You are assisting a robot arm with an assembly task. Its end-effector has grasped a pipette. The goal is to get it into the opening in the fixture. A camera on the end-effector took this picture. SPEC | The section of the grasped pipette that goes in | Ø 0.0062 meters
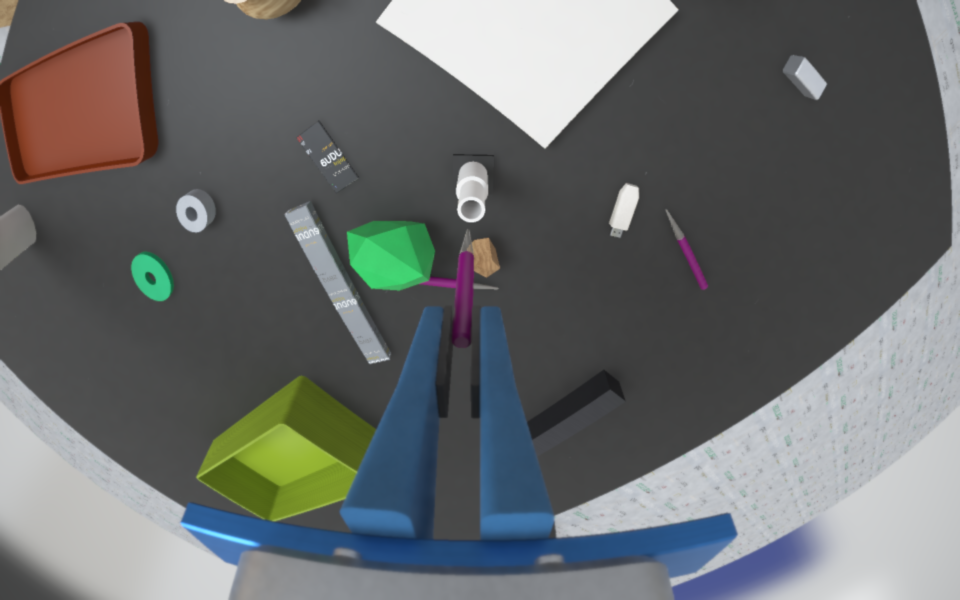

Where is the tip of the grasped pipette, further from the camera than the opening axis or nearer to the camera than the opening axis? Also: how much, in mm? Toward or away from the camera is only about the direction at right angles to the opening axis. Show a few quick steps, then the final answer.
Tip at (468, 230), opening at (471, 209)
Gap along the axis ≈ 11.3 mm
Pushed straight in, it lands at (468, 220)
Its miss has a component of 11.0 px further from the camera
Scale that way ≈ 1.91 px/mm
Offset = 11.0 / 1.91 = 5.8 mm
Answer: 5.8 mm further

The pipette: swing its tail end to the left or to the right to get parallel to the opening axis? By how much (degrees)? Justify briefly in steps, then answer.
Tip at (468, 230)
50 mm back along its center line: (464, 290)
If it were straight, that would be at (464, 290)
The difference has a component of 0.1 px to the left
At about 2.83 px/mm, that's 0.1 / 2.83 = 0.0 mm
Its tail end leans asin(0.0 / 50) = 0° that way
Answer: 0 deg
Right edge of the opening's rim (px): (481, 210)
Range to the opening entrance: 19.7 cm
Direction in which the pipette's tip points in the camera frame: [0.00, -0.57, 0.82]
